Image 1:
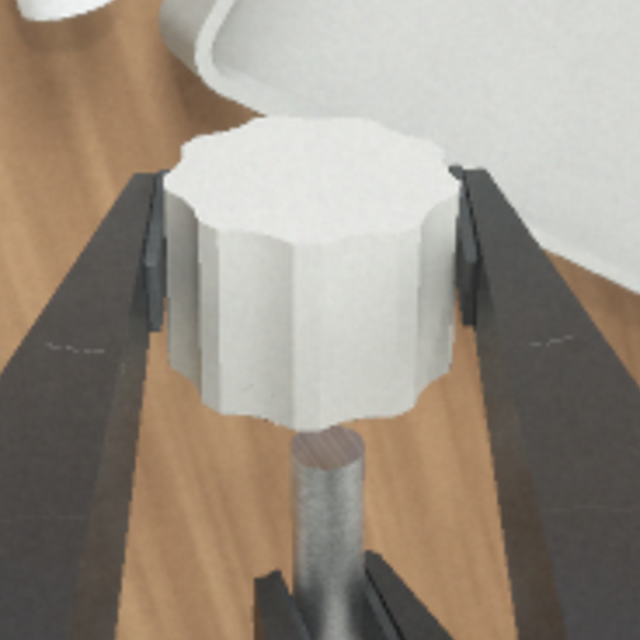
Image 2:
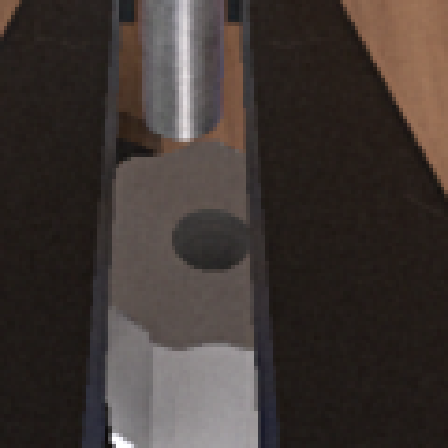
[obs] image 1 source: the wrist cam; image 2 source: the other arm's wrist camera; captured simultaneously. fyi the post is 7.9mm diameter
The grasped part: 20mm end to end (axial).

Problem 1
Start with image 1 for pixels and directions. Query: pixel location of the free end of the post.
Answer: (327, 446)
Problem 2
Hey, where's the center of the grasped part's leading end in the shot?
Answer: (310, 351)
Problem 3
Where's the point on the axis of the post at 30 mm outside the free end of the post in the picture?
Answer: (324, 198)
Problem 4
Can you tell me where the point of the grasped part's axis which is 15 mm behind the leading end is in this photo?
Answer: (311, 218)
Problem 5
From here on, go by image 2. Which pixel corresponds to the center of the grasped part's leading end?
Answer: (211, 239)
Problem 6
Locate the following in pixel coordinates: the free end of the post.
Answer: (182, 111)
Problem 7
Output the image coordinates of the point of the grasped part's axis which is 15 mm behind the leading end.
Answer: (206, 335)
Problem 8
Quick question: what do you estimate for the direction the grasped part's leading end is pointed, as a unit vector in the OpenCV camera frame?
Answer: [0.02, -0.81, -0.59]
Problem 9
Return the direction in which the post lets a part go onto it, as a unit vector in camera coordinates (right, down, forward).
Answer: [-0.01, -0.83, -0.56]
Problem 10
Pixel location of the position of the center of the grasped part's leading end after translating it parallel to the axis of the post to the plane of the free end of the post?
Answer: (211, 133)
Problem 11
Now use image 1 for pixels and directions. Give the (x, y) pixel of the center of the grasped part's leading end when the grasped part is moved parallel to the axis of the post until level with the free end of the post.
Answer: (311, 469)
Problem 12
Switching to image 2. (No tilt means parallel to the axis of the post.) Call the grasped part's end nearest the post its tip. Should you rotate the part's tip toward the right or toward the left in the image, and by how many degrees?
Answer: Toward the left, 2°
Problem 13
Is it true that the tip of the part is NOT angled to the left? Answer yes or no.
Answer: yes
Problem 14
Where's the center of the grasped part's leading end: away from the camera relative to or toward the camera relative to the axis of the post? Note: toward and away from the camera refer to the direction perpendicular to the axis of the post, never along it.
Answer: Toward
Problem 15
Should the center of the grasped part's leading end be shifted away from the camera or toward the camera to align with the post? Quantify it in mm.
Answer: Away, 3.1 mm
